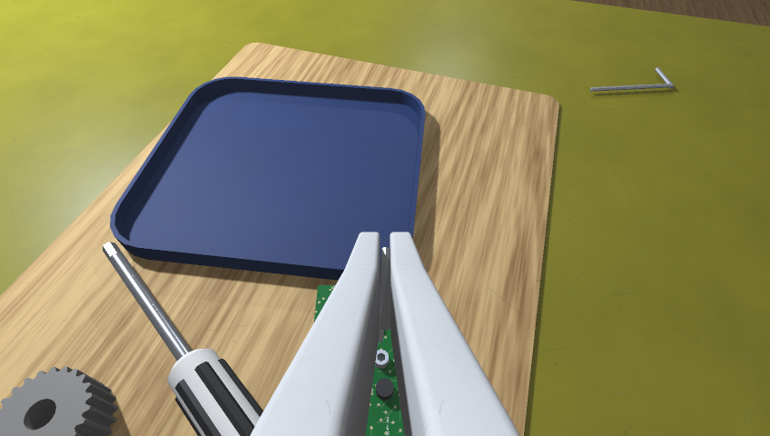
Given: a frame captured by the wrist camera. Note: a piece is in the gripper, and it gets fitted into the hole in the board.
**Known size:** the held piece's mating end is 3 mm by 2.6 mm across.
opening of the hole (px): x=381, y=357
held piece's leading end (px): x=379, y=339
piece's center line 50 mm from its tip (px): x=384, y=277
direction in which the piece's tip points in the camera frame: [-0.04, 0.61, 0.79]
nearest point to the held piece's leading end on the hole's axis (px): x=380, y=348
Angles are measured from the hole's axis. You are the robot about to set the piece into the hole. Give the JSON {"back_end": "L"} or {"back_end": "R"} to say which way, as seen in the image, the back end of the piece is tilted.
{"back_end": "R"}
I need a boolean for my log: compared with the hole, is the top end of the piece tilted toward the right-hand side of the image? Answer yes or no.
yes
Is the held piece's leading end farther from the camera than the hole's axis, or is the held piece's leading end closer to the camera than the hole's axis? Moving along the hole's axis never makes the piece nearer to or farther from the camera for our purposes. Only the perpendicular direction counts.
farther
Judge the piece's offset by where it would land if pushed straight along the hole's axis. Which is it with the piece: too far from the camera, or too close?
Too far from the camera, 3.6 mm.
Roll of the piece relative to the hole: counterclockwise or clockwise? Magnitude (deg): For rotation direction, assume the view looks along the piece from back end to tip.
Can't tell exactly from this view: probably between 8 deg clockwise and 25 deg counterclockwise. I'd look again from closer, or from another side.
